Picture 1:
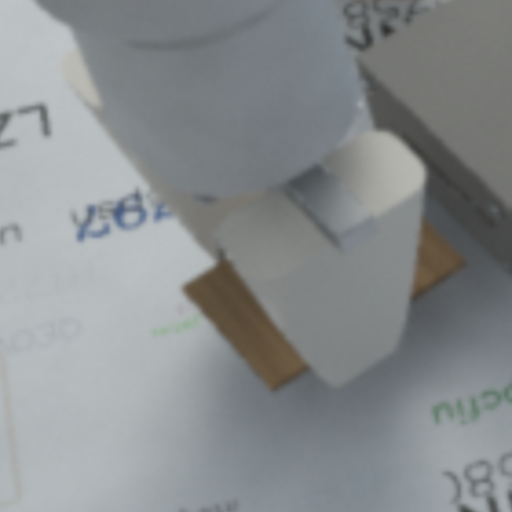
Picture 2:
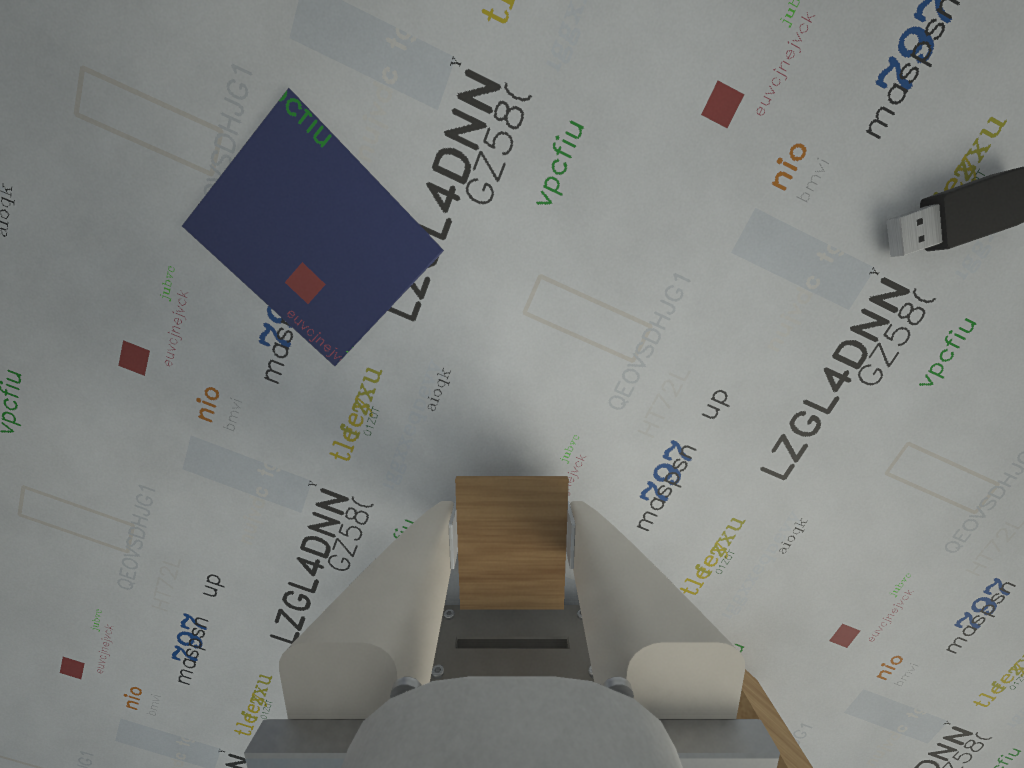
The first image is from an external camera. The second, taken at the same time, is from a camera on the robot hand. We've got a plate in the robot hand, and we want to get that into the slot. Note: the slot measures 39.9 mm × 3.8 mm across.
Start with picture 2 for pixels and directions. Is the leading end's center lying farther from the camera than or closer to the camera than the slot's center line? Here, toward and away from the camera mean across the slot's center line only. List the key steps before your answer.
Picture 2: leading end at (512, 607), slot at (512, 642)
Picture 1: leading end at (419, 215), slot at (444, 178)
Let g be the gap along the axis, d the offset away from picture 2's camera, and s the offset to the right in picture 2
s ≈ -0.1 mm
In picture 2 it looks 10.6 mm out along the axis: 0.67 g + 0.75 d = 10.6
In picture 1 it looks 9.6 mm out along the axis: 0.96 g + 0.21 d + 0.16 s = 9.6
Solving: g = 8.6 mm, d = 6.4 mm
Answer: Farther

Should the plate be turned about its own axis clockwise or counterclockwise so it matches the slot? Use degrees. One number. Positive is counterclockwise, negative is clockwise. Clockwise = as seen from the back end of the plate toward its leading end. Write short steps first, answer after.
Across its leading end, its midline runs from (460, 607) to (563, 607)
Matched to the slot, that would run from (460, 607) to (563, 607)
So it's rolled about 0°
Answer: 0

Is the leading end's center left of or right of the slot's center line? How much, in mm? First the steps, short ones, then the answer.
Leading end at (512, 607), slot at (512, 642)
Gap along the axis ≈ 8.6 mm
Pushed straight in, it lands at (512, 626)
Its miss has a component of 0.2 px left
Scale that way ≈ 2.72 px/mm
Offset = 0.2 / 2.72 = 0.1 mm
Answer: 0.1 mm left

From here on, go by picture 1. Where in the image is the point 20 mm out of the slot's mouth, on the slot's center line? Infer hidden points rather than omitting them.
(373, 224)

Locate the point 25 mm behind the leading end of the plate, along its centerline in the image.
(330, 272)

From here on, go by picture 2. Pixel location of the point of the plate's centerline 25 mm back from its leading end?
(512, 549)

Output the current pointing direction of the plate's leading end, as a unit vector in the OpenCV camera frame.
[0.00, 0.97, 0.23]

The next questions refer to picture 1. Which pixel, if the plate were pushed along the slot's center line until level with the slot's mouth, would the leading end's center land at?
(449, 196)

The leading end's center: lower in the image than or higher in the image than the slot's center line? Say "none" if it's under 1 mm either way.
Lower

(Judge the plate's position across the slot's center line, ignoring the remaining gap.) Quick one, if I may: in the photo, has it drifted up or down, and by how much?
Down, 4.0 mm
